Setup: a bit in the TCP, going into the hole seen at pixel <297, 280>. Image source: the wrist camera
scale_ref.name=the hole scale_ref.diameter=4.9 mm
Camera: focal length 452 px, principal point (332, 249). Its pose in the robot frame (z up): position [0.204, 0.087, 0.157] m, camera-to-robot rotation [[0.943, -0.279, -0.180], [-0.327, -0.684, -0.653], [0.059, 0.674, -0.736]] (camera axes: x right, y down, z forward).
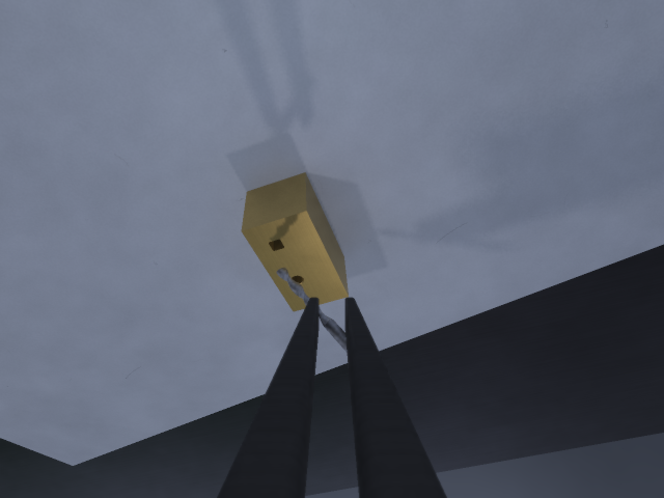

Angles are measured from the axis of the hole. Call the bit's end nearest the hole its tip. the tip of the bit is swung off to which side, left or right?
left
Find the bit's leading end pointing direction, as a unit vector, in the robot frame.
[-0.51, 0.20, -0.84]
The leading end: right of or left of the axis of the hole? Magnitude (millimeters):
Left, 6.6 mm
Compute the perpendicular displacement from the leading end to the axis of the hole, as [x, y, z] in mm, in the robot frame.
[-0.2, -17.2, 0.0]
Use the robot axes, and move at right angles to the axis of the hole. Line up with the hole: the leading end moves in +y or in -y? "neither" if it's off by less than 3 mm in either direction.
-y
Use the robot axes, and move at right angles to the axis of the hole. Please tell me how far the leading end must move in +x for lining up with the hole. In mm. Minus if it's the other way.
-0.2
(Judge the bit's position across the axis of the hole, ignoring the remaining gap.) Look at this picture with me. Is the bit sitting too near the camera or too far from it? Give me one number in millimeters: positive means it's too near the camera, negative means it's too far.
+15.8 mm
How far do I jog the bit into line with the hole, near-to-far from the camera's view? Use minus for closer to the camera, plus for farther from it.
+15.8 mm
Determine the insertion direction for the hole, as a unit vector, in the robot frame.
[0.00, 0.00, -1.00]
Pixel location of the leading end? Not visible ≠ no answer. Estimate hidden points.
(280, 270)
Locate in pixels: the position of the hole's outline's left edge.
(291, 280)
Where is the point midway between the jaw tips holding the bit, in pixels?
(331, 311)
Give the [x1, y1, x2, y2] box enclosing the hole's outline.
[291, 276, 303, 284]
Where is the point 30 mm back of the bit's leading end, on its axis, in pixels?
(327, 321)
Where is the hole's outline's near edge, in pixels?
(297, 276)
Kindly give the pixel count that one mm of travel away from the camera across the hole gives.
1.7
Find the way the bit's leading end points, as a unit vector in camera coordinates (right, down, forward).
[-0.59, -0.56, 0.58]
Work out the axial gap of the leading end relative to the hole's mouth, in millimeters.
9.8 mm
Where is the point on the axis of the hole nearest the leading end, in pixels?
(297, 297)
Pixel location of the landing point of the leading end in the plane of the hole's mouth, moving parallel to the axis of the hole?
(281, 252)
